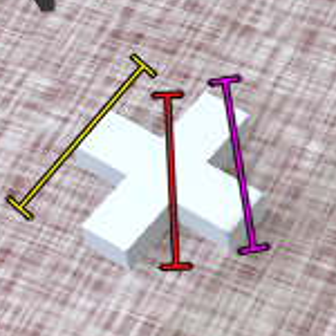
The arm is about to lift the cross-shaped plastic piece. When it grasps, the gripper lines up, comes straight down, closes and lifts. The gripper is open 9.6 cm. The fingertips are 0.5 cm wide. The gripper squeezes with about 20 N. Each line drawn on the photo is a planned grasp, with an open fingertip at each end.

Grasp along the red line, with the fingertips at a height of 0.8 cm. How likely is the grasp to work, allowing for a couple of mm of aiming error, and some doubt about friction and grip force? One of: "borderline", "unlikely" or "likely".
likely
